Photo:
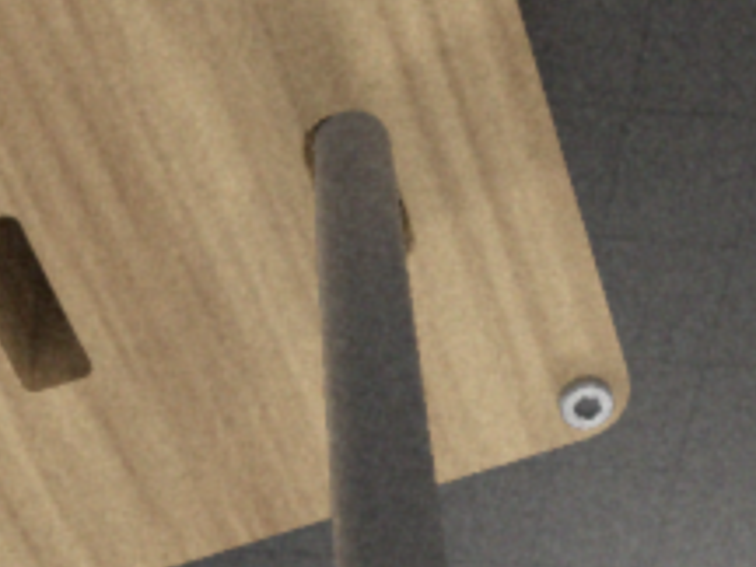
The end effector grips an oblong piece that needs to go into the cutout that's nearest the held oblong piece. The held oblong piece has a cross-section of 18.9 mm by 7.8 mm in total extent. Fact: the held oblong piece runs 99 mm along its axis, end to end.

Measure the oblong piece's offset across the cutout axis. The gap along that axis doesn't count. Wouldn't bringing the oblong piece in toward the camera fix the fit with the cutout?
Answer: No
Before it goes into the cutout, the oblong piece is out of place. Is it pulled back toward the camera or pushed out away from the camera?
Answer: Pulled back
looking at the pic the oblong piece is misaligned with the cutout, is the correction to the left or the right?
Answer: to the right
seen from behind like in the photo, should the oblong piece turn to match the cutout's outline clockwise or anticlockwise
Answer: anticlockwise
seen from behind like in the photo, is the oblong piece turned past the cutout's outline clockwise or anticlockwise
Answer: clockwise
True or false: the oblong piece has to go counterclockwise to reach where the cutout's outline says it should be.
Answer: True.
